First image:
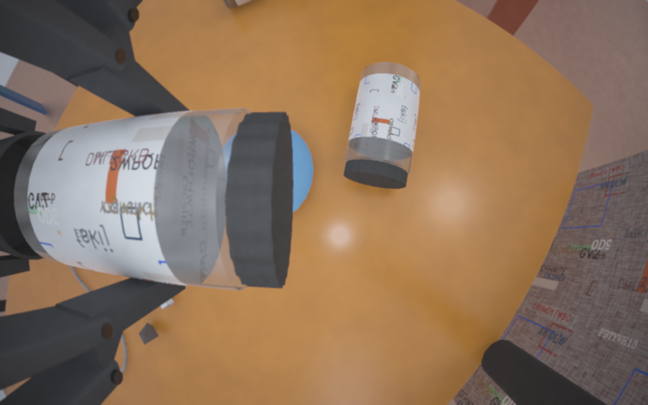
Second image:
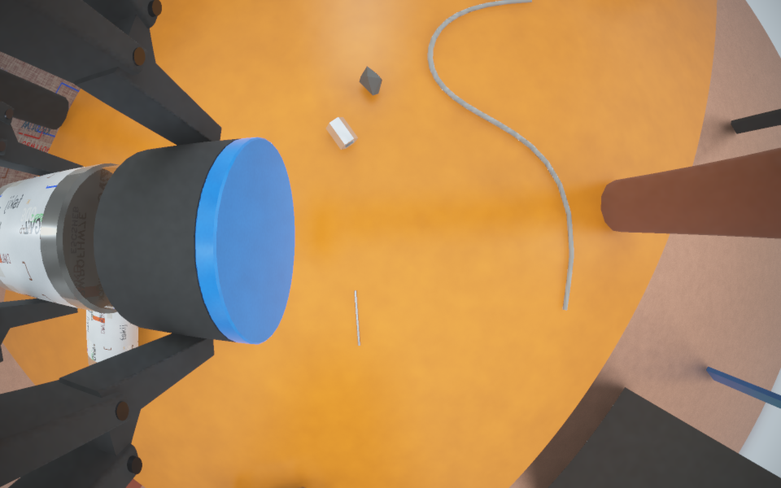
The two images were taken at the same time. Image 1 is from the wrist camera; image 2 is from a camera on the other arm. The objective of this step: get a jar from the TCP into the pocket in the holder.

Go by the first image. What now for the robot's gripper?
It's lined up and straight, so slide it straight in.
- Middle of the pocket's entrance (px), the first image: (37, 195)
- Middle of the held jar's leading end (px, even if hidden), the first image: (62, 196)
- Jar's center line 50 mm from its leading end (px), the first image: (131, 197)
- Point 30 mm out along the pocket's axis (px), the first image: (66, 196)
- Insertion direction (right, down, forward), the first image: [-1.00, -0.02, -0.02]
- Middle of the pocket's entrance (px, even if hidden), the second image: (157, 239)
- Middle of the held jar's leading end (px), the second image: (115, 238)
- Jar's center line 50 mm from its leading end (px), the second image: (58, 237)
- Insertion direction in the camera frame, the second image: [1.00, 0.02, -0.01]
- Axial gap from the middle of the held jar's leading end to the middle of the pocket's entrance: 26.1 mm
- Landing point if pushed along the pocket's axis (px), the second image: (157, 239)
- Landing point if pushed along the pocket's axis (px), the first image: (37, 195)

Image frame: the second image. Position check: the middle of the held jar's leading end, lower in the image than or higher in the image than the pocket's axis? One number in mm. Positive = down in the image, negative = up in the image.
0.0
